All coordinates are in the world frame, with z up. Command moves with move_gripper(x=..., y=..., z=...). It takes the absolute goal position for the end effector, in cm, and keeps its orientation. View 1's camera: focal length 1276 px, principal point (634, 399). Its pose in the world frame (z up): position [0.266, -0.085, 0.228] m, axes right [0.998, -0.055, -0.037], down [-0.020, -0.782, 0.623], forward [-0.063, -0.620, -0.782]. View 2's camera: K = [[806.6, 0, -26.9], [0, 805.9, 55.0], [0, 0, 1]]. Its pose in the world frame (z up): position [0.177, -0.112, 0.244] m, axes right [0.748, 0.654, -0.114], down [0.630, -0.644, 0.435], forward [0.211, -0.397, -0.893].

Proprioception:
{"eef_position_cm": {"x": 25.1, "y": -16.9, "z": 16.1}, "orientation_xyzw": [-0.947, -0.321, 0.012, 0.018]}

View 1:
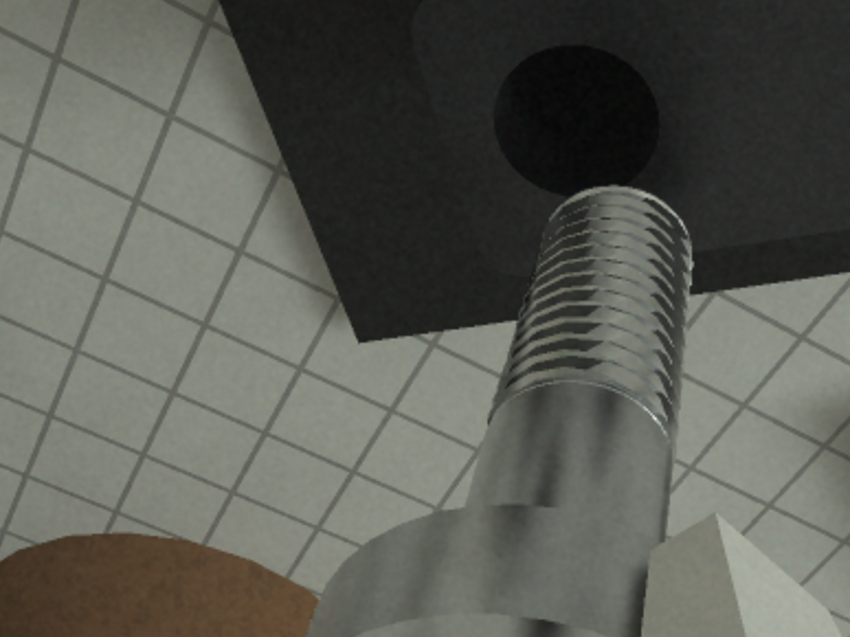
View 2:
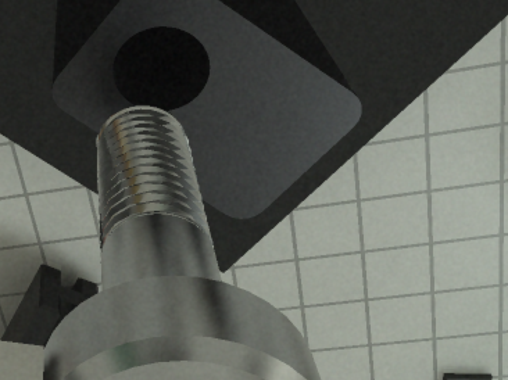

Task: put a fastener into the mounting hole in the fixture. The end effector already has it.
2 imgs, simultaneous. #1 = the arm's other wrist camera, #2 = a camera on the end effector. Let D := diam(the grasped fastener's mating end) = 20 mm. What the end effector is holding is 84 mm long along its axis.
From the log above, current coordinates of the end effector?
{"x": 25.1, "y": -16.9, "z": 16.1}
